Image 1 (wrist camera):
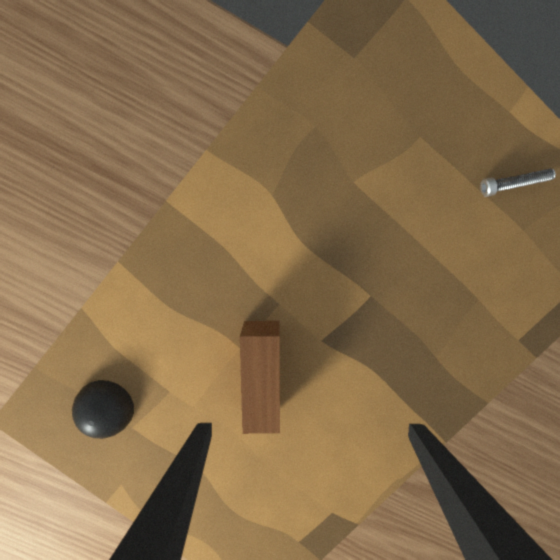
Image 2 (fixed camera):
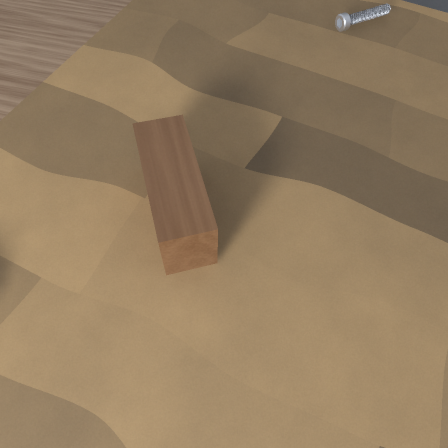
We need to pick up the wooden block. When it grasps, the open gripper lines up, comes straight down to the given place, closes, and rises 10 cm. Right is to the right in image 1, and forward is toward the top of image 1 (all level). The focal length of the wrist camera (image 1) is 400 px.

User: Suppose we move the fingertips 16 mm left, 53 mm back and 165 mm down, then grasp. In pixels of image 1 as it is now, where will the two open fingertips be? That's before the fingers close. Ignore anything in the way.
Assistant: (229, 366) and (313, 366)

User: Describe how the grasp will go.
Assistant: It's held firmly, and lifts cleanly.
